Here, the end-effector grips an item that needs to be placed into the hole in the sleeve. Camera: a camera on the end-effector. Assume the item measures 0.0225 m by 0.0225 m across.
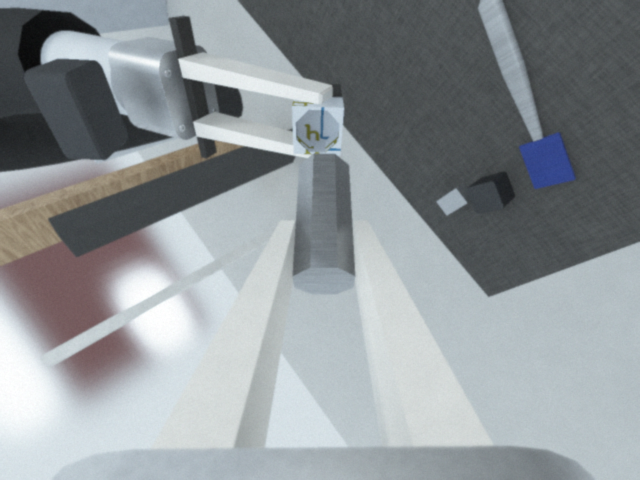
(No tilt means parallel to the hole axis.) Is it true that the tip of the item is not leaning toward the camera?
No
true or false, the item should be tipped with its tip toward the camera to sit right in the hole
false
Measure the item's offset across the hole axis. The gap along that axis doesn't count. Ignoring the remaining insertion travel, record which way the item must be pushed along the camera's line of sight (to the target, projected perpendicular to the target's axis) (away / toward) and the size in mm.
Away, 1 mm
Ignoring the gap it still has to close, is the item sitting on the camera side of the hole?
Yes
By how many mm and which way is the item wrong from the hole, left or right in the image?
3 mm right
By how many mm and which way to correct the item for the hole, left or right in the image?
3 mm left
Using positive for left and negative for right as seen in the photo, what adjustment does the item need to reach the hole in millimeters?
+3 mm
